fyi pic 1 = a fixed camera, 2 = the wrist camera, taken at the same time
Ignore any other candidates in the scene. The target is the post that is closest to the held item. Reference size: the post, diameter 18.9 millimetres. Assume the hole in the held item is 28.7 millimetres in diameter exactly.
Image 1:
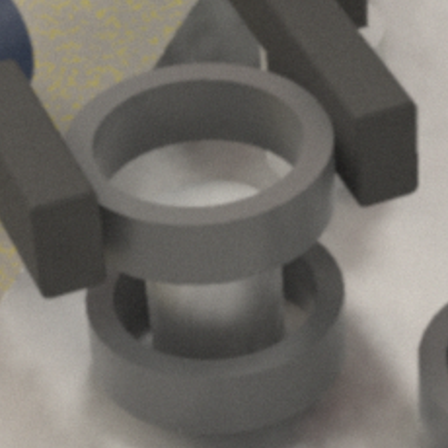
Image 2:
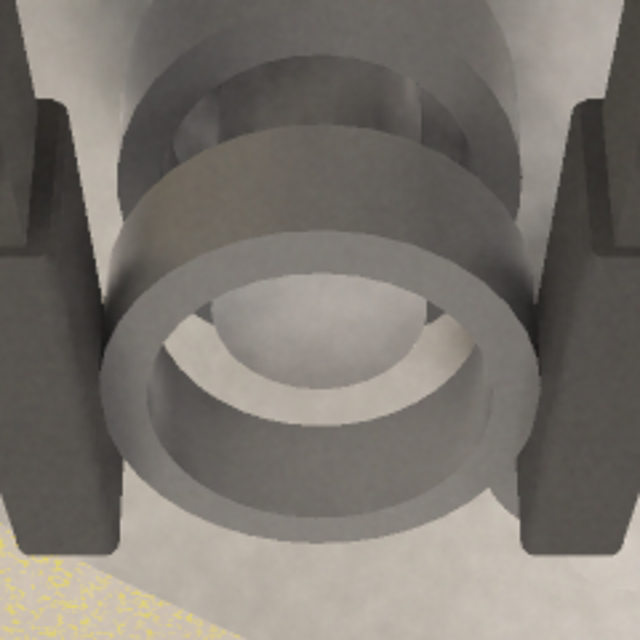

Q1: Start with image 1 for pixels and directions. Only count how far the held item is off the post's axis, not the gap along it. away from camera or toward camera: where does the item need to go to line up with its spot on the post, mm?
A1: toward camera, 2.0 mm
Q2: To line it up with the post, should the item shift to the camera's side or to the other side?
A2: the camera's side
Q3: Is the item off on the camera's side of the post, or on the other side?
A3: the other side
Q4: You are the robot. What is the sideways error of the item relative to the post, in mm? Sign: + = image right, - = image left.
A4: -0.6 mm
